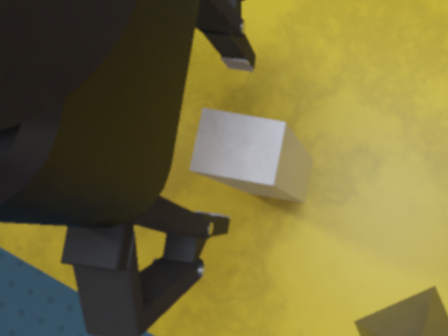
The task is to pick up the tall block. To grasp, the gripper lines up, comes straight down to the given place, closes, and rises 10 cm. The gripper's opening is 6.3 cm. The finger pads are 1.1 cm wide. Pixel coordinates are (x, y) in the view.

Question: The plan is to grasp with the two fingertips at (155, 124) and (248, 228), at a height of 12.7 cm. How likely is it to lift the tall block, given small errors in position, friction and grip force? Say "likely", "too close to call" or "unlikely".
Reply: unlikely
